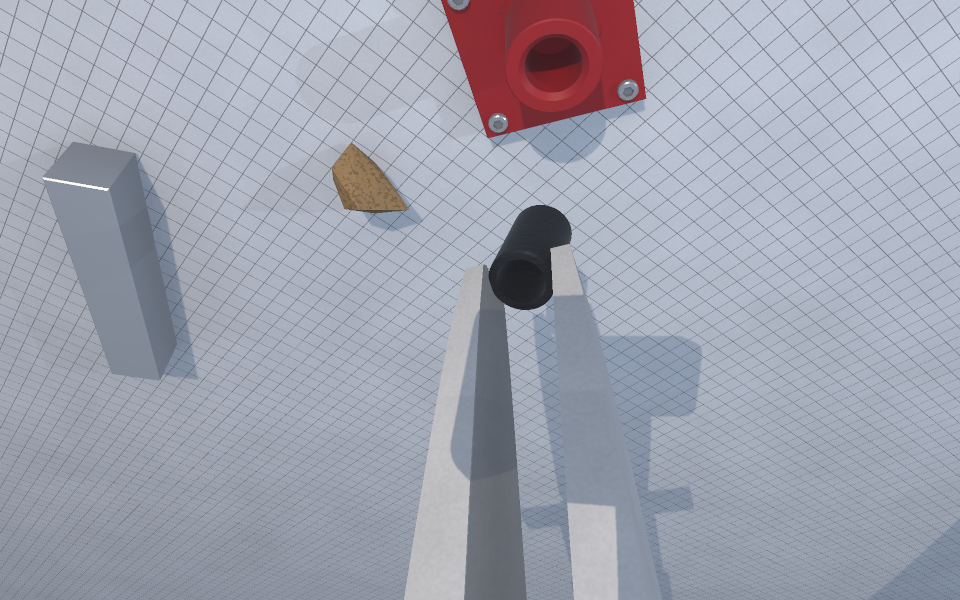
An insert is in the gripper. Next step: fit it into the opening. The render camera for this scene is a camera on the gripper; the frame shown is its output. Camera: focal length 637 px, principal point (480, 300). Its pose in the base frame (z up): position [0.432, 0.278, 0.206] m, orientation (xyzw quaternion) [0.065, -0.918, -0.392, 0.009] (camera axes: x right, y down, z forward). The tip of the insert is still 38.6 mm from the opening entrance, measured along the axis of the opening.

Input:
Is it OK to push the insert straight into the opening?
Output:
No. Swing the insert's rear end 11° right and 16° away from the camera, pivoting on its tip. Shift the insert 0.62 cm right and 2.59 cm towards the camera. Then push it straight in.

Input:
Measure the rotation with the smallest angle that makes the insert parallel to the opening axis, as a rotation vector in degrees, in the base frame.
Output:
[-13, -15, 0]

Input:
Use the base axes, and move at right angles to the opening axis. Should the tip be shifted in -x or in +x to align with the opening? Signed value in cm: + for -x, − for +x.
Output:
-0.08

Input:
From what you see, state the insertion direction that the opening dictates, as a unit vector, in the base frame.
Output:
[0.00, 0.00, -1.00]

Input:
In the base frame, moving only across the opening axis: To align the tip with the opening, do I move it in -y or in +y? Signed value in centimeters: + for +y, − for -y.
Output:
-2.66

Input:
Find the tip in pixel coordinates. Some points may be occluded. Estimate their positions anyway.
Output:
(542, 232)

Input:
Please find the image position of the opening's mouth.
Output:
(553, 68)

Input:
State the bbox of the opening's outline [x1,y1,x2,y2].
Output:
[524, 40, 583, 95]

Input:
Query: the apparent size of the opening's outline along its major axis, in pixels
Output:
59 px

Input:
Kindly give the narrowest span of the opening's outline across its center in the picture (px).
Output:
54 px

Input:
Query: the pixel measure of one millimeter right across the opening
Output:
3.7

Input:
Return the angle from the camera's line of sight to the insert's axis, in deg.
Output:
27°

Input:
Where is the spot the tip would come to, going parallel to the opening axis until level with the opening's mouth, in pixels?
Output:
(538, 151)

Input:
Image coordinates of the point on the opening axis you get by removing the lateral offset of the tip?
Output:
(561, 145)

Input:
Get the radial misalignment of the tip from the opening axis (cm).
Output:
2.66 cm
